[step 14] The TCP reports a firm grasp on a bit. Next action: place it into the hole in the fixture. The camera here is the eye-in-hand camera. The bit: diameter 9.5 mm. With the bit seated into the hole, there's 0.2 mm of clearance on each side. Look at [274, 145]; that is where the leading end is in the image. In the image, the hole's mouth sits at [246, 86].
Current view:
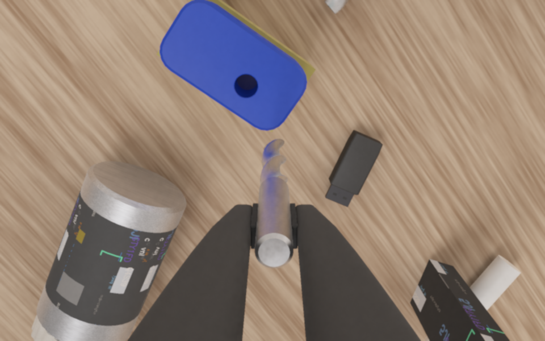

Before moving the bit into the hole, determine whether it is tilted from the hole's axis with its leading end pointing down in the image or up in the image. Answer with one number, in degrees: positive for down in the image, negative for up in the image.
-1

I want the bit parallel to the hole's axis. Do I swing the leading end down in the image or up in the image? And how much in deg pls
down, 1°

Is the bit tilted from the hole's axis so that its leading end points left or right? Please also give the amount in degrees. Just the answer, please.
right, 1°

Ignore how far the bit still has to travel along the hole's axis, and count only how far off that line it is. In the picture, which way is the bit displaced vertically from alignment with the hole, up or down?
Down

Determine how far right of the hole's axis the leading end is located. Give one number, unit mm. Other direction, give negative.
11.5

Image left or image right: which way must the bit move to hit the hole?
Image left

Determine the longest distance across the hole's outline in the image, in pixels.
24 px

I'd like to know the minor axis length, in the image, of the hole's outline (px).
23 px

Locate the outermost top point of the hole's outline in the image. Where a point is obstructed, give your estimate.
[245, 74]

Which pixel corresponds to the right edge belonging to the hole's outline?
[257, 86]

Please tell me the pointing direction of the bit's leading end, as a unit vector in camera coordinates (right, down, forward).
[0.00, -0.31, 0.95]

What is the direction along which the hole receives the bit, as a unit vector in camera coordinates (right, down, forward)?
[-0.02, -0.28, 0.96]

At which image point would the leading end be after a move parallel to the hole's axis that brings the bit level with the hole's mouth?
[273, 141]
